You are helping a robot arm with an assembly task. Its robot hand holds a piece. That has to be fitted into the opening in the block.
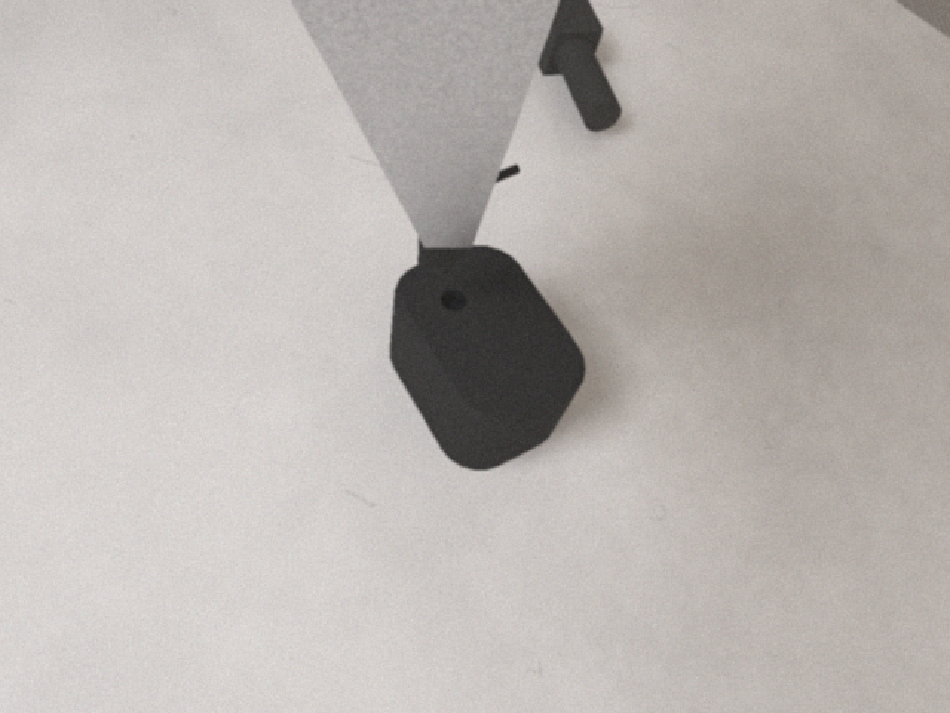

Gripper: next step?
Swing the piece's top 8.6° further from the camera, pivoting on its tip. Shift the piece 4.2 mm to the right and 0.8 mm further from the camera. Then guide it straight in.
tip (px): [444, 264]
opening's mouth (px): [454, 299]
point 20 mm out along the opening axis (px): [464, 252]
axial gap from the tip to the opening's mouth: 15.2 mm
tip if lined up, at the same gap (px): [461, 264]
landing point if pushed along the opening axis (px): [438, 298]
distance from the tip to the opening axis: 4.3 mm
